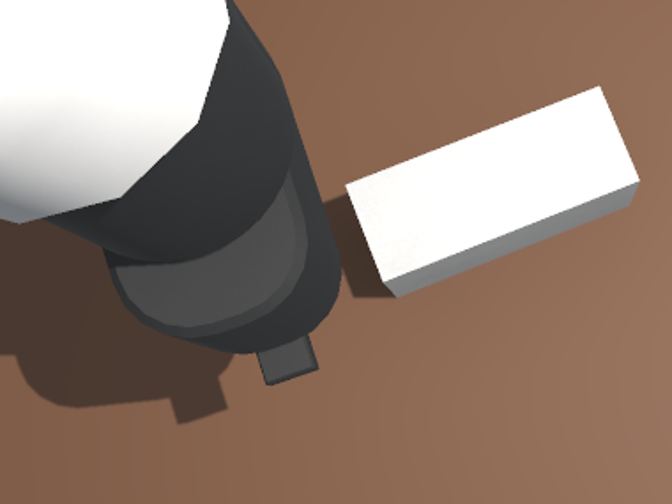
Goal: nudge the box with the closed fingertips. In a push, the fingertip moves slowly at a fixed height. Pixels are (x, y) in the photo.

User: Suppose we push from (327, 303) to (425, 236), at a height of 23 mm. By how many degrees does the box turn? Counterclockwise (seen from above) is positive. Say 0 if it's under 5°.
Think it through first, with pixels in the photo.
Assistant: In the photo, it goes mostly right.
The center of mass is at (494, 195). Projected to the push's height, it's at (493, 191).
The push's line passes through the center of mass.
Pushing right, through the center of mass, slides it with almost no turn.
Answer: 0
